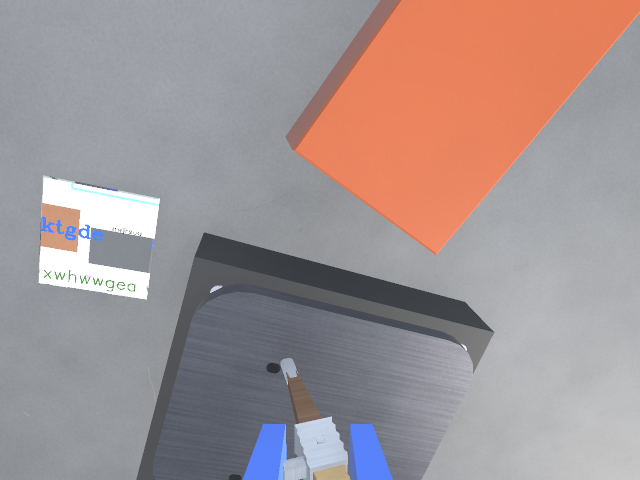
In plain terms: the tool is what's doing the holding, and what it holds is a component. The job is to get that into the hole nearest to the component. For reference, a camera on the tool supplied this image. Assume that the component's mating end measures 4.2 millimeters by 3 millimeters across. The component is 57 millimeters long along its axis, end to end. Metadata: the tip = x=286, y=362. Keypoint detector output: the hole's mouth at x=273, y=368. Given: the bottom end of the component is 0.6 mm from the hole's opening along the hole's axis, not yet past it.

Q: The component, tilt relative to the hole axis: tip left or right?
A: Left

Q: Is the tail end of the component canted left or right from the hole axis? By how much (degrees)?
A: 9 degrees right

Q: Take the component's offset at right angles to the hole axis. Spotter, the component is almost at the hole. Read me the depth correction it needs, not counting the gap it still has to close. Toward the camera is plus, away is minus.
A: -2.2 mm

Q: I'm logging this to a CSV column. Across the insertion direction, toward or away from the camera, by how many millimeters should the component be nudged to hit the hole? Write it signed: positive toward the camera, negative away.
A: -2.2

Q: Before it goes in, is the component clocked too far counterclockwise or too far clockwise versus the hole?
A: counterclockwise

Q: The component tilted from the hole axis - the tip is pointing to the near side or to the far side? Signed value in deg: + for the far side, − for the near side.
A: -3

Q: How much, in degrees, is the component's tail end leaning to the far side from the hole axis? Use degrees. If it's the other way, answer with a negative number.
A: 3
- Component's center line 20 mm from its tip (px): x=303, y=407
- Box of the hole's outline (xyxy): [266, 362, 280, 373]
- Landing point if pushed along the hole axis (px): x=286, y=360
